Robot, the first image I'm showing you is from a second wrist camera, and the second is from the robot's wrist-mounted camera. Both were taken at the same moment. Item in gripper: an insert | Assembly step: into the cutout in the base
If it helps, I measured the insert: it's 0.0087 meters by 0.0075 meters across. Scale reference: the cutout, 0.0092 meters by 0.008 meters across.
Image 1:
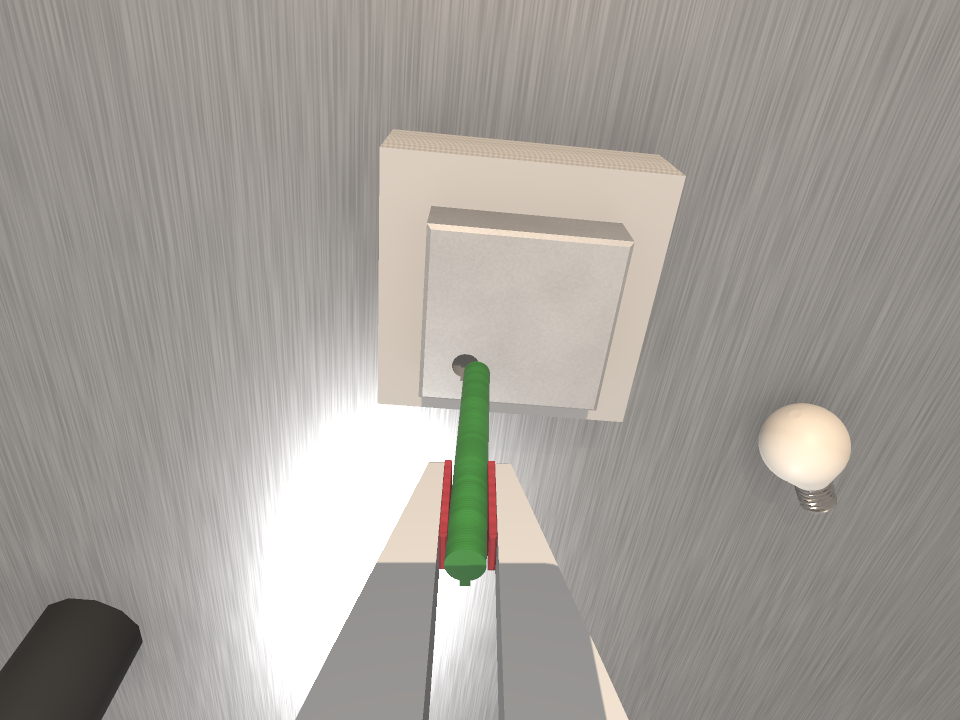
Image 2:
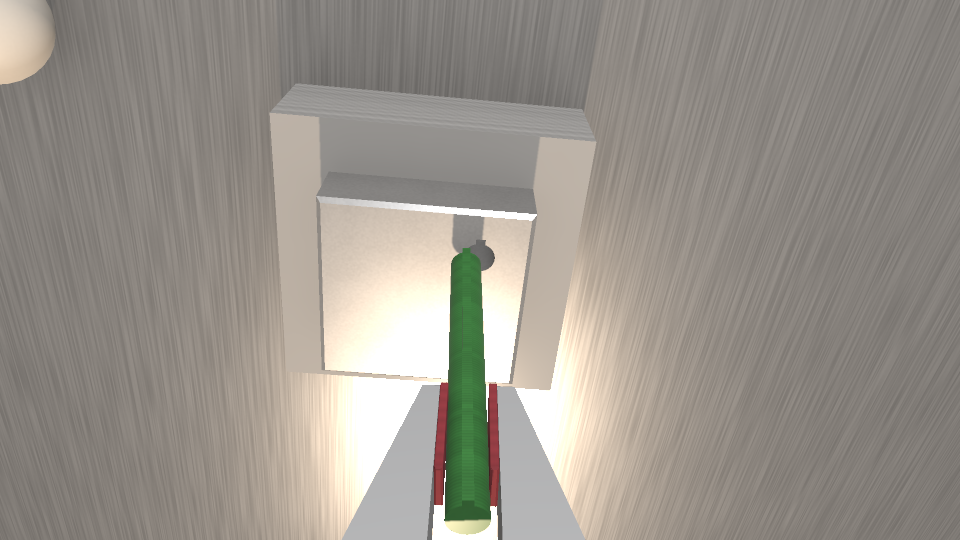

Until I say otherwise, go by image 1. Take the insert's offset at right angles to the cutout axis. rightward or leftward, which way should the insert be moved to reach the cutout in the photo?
leftward

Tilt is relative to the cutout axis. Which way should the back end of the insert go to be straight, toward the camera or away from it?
Away from the camera, by 4°.

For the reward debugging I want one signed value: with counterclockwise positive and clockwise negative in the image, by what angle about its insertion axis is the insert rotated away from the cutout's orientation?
4°

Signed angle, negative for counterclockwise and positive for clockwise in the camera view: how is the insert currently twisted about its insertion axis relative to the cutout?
-4°
